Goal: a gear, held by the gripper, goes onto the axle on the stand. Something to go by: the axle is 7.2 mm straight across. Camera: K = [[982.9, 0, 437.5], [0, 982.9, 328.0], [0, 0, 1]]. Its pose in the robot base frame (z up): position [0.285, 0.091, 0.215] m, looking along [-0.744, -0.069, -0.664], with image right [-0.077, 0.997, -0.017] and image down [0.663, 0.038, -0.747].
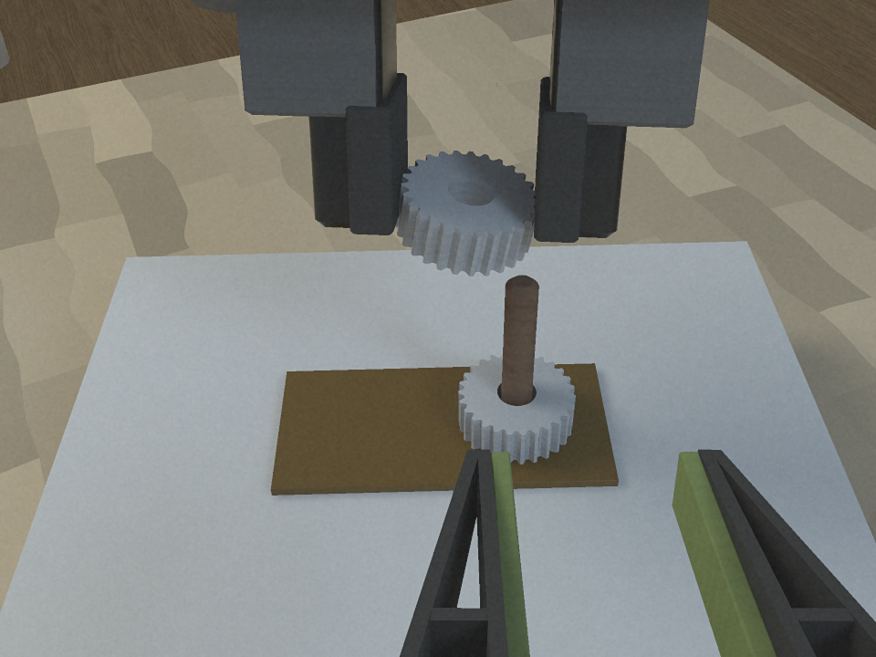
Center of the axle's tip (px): (522, 281)
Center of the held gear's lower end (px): (463, 231)
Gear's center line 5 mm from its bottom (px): (467, 211)
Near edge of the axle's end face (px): (522, 288)
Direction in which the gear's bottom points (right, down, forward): [-0.14, 0.71, 0.69]
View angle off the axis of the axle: 51°
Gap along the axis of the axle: 14.6 mm
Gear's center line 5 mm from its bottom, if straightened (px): (463, 210)
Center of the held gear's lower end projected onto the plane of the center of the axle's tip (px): (463, 287)
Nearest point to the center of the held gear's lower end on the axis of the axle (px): (525, 225)
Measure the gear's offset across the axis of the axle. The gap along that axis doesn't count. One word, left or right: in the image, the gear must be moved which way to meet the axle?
right
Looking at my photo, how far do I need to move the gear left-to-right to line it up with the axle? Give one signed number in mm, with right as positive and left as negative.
+12.5 mm
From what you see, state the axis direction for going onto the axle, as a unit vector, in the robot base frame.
[0.00, 0.00, -1.00]
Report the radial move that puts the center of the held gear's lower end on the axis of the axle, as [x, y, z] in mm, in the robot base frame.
[-2.6, 12.4, 0.0]
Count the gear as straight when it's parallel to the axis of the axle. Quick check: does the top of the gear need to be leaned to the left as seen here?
Yes.
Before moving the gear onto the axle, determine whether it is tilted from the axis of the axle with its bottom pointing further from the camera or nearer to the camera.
Further
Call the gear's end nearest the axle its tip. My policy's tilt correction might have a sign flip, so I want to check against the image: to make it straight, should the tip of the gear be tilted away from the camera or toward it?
The tip should be tilted toward the camera.
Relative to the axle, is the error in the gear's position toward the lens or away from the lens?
Toward the lens
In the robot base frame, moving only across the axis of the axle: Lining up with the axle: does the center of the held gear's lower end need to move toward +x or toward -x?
-x
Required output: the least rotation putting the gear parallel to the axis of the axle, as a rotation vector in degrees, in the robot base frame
[9, -2, 0]
